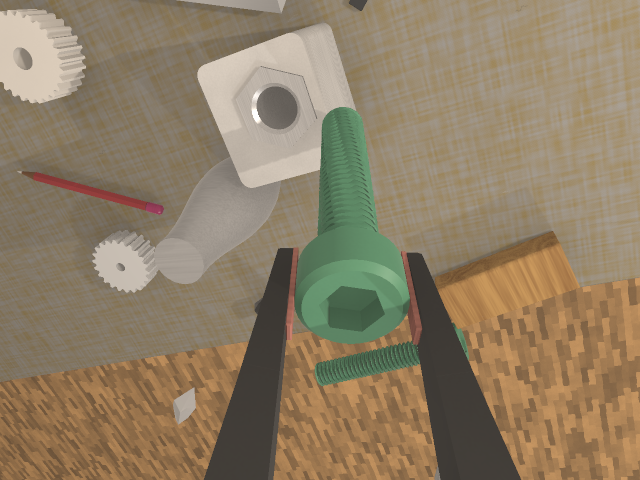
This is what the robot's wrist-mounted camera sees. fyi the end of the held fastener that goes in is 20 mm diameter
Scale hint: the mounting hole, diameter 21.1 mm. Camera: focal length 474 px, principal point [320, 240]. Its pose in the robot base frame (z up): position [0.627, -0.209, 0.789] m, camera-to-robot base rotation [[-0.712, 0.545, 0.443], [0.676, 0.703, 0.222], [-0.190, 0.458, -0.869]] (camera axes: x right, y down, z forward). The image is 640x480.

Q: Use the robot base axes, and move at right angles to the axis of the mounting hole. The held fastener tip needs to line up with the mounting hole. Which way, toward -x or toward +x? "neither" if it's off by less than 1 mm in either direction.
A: +x
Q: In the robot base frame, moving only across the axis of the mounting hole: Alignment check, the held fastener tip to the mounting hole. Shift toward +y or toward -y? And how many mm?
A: 27.2 mm -y
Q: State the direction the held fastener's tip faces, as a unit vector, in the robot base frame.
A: [0.02, -0.23, -0.97]
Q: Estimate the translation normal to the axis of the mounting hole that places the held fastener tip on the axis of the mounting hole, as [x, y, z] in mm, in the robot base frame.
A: [21.6, -27.2, 0.0]
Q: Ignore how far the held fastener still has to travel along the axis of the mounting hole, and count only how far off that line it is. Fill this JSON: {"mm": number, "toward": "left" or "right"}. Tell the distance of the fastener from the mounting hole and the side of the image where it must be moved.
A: {"mm": 34.4, "toward": "left"}
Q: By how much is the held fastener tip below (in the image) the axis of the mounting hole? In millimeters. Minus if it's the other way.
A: +4.9
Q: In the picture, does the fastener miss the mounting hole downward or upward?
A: It misses downward in the picture.
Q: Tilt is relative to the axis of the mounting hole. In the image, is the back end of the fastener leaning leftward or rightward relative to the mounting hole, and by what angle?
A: Rightward, 10°
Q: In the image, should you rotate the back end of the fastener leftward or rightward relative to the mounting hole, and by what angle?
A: Leftward, 10°
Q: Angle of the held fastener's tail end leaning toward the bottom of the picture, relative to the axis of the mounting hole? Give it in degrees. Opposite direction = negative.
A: +9
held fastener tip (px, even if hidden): [342, 126]
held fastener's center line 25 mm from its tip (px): [343, 149]
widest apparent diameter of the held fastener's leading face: 38 px
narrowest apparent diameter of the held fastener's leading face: 36 px
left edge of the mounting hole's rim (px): [255, 108]
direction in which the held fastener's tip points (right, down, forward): [0.02, -0.59, 0.80]
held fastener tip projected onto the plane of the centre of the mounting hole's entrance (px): [344, 122]
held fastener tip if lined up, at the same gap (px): [271, 112]
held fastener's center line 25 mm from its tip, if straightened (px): [333, 140]
